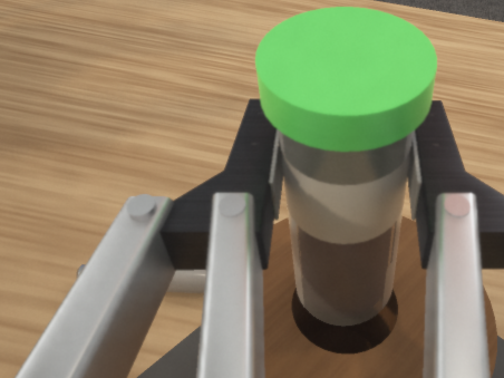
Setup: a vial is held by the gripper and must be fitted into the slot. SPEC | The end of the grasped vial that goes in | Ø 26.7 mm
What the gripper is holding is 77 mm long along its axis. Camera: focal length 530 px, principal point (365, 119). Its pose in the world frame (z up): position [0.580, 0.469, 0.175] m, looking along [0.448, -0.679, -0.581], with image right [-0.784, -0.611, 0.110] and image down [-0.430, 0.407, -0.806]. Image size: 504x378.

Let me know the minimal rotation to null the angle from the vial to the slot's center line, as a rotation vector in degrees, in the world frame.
[8, 1, 0]
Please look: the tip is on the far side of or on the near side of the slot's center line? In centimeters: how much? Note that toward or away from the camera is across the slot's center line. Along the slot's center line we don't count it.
0.38 cm to the far side
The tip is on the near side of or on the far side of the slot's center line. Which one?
Far side
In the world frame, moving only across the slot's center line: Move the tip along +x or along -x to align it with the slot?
-x
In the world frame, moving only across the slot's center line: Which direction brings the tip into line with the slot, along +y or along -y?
+y
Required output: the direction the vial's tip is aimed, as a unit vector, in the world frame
[0.02, -0.15, -0.99]
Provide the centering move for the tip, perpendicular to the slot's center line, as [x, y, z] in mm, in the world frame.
[-3.0, 2.6, 0.0]
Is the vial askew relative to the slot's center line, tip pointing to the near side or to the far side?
Far side
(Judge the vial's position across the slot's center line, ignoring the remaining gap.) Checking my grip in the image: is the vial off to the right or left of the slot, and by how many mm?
Left, 1.1 mm
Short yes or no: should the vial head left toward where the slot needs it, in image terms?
No
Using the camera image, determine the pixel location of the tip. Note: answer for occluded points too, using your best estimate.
(344, 280)
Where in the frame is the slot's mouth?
(345, 303)
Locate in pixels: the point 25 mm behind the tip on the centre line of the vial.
(345, 227)
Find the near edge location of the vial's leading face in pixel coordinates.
(339, 322)
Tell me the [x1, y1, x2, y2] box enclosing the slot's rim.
[292, 261, 398, 353]
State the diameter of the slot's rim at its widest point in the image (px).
107
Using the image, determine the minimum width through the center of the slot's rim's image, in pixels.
92
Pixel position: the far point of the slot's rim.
(351, 261)
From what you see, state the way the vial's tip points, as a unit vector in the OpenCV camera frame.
[-0.03, 0.73, 0.68]
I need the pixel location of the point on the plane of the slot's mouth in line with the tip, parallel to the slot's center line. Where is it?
(343, 291)
